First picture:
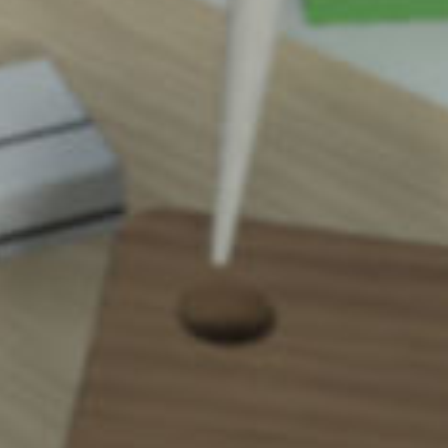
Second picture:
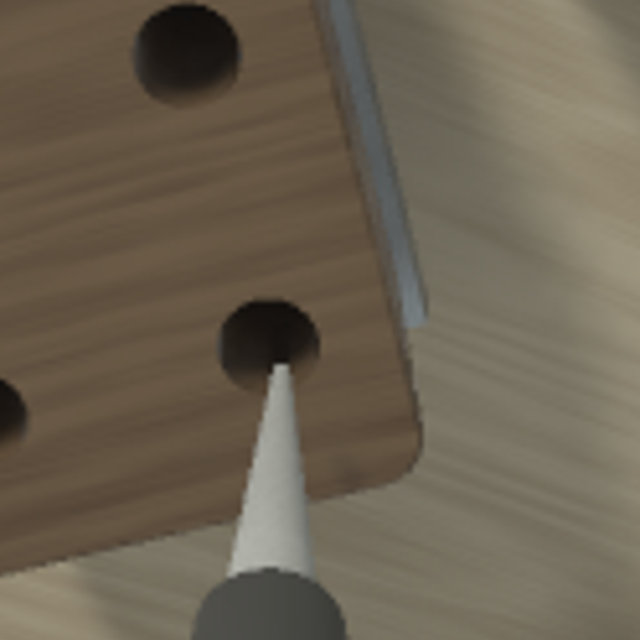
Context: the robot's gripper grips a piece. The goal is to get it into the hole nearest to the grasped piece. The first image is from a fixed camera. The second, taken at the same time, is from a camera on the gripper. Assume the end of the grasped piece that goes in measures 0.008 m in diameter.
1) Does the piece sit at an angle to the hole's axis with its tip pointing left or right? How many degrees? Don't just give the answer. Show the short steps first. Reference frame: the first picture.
Tip at (219, 259)
20 mm back along its center line: (243, 92)
If it were straight, that would be at (237, 94)
The difference has a component of 5.1 px right
At about 10.29 px/mm, that's 5.1 / 10.29 = 0.5 mm
Its rear end leans asin(0.5 / 20) = 1° that way, so its tip points left
Answer: Left, 1°
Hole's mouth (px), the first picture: (225, 314)
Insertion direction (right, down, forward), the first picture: [-0.07, 0.78, 0.62]
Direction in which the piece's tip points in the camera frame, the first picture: [-0.10, 0.79, 0.60]
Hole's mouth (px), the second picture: (268, 347)
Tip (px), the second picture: (281, 370)
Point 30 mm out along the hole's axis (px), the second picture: (266, 469)
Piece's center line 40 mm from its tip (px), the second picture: (272, 567)
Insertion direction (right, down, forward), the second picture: [0.01, -0.55, 0.83]
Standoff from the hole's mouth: 6.8 mm
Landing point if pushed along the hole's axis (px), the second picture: (281, 345)
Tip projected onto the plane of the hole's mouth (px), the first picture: (213, 311)
